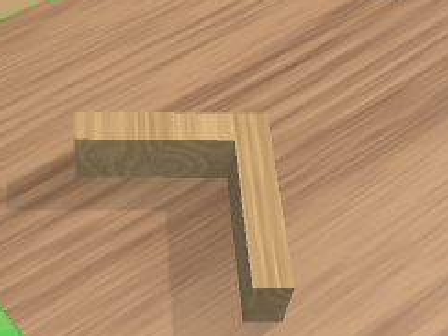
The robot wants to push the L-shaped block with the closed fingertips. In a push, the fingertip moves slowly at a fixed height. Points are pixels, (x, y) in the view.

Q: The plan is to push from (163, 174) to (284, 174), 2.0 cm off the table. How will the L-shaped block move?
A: It slides along with almost no turn.
